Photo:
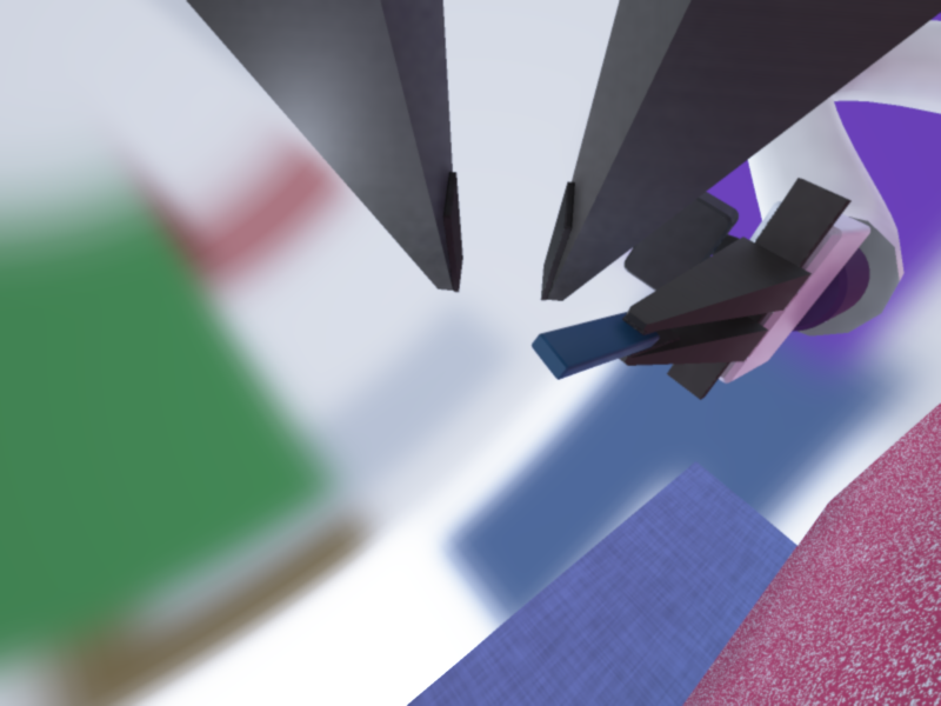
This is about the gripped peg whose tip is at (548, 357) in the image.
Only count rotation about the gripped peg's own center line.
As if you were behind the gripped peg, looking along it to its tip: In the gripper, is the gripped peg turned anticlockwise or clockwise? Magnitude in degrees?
12° anticlockwise
